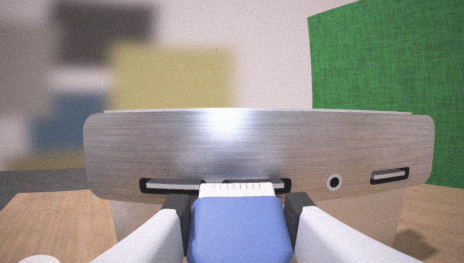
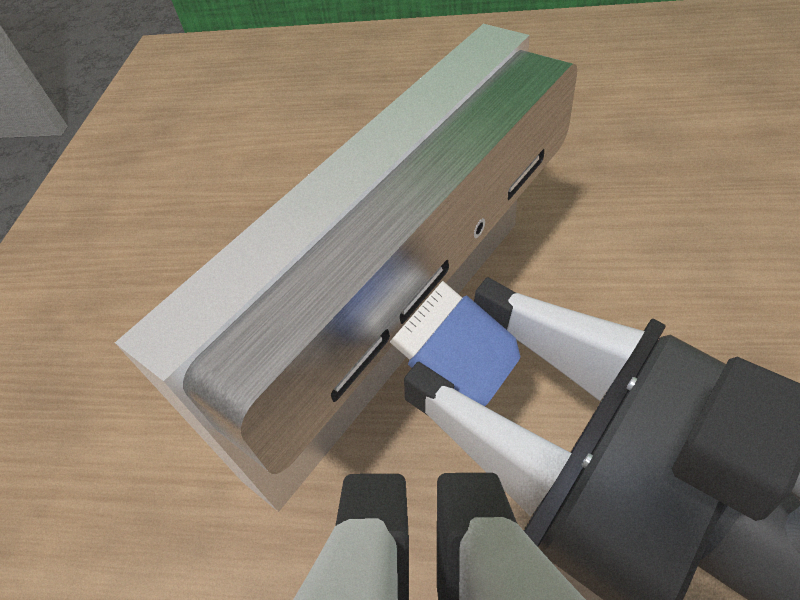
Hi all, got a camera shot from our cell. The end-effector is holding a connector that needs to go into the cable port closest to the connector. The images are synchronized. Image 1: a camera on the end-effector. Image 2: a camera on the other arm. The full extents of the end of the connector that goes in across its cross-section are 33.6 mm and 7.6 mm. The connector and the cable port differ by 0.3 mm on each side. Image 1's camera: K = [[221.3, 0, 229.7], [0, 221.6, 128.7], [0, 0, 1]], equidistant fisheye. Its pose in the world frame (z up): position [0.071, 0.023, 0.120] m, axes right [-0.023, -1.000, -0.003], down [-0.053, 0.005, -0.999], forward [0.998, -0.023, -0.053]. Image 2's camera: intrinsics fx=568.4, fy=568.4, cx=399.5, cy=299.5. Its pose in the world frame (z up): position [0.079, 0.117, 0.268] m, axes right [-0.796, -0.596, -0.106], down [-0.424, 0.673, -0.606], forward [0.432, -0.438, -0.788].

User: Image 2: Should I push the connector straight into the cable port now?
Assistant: Not yet. Tilt the connector's back end 13° toward the top of the picture and 24° to the near side, pivoting on its leading end. Move the connector 8 mm toward the top of the picture and 5 mm to the far side. Then slide it straight in.
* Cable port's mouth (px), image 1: (257, 187)
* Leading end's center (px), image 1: (236, 188)
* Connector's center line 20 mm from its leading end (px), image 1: (238, 223)
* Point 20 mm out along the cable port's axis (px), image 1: (264, 202)
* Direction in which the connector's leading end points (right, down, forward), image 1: [-0.02, -0.50, 0.87]
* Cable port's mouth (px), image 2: (425, 291)
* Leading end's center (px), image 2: (416, 310)
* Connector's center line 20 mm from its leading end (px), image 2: (454, 344)
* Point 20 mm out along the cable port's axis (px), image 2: (466, 312)
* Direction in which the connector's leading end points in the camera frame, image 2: [-0.75, -0.66, 0.03]
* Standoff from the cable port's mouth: 3 mm
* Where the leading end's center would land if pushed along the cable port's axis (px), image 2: (410, 307)
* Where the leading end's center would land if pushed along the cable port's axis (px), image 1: (236, 186)

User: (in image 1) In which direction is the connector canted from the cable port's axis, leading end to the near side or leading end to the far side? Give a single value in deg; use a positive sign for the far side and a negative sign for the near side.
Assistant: -26

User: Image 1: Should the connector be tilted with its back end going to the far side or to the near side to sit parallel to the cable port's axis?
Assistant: Near side
